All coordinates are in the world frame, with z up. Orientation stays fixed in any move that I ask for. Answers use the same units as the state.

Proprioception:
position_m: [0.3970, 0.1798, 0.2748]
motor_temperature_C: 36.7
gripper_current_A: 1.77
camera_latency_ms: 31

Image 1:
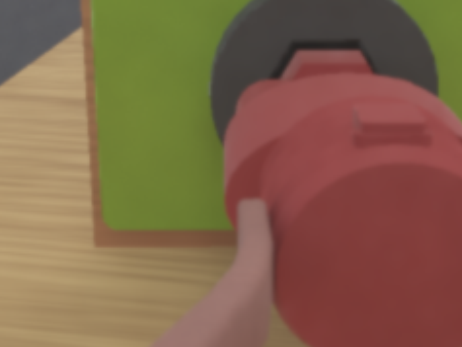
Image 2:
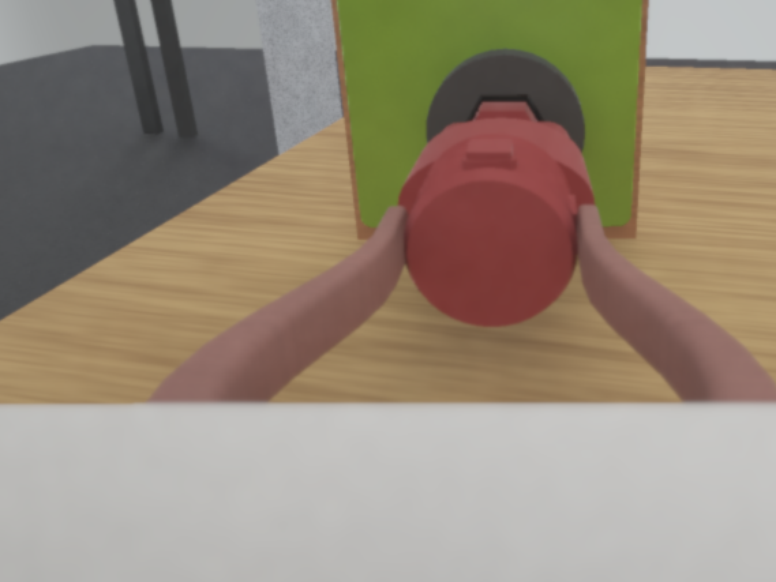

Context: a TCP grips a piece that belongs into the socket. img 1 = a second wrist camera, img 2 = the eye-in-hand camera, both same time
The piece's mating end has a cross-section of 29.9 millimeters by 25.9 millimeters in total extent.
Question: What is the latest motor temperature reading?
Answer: 36.7 C

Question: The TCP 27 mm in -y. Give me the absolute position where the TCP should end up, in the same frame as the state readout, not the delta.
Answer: [0.3970, 0.1528, 0.2748]
